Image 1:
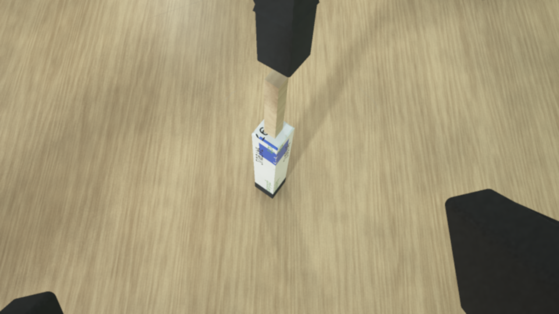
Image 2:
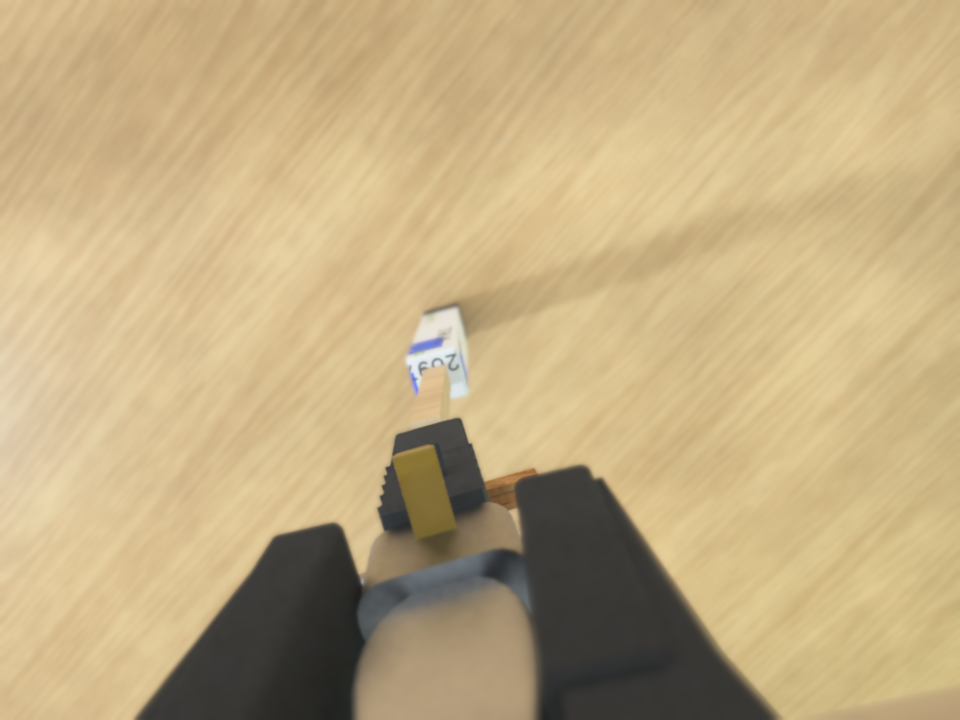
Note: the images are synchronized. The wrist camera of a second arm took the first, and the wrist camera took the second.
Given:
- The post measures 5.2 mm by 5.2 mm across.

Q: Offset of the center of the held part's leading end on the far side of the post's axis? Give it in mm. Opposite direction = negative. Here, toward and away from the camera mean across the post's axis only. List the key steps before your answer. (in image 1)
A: Image 1: leading end at (283, 57), post at (276, 77)
Image 2: leading end at (436, 457), post at (428, 432)
Let g be the gap along the axis, d the offset away from image 1's camera, and s the offset to the right in image 1
s ≈ 1.7 mm
In image 1 it looks 5.6 mm out along the axis: 0.54 g + 0.84 d - 0.01 s = 5.6
In image 2 it looks 3.6 mm out along the axis: 0.35 g - 0.77 d + 0.53 s = 3.6
Solving: g = 9.3 mm, d = 0.7 mm
Answer: 0.7
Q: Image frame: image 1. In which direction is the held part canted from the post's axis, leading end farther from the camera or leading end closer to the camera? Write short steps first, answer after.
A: If it were straight, the held part would be seen about 36° from end-on
It's seen about 43° from end-on
Its back end leans 43 - 36 = 7° farther from the camera, so its leading end points closer to the camera
Answer: Closer
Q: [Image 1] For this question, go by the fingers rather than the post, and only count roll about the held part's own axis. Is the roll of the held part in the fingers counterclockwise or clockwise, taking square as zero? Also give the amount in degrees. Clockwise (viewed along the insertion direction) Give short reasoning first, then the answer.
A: Across its leading end, its midline runs from (267, 48) to (300, 66)
Square in the fingers, that would run from (267, 48) to (300, 66)
So it's rolled about 0°
Answer: 0°
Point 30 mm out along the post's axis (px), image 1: (281, 2)
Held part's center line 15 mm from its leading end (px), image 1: (286, 12)
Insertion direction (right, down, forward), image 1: [-0.03, 0.35, 0.93]
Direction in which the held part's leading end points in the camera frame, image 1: [-0.01, 0.47, 0.88]
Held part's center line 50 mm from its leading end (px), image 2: (453, 650)
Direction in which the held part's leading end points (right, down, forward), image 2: [-0.09, -0.13, 0.99]
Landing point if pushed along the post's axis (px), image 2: (438, 436)
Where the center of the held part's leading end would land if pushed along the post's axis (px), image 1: (282, 76)
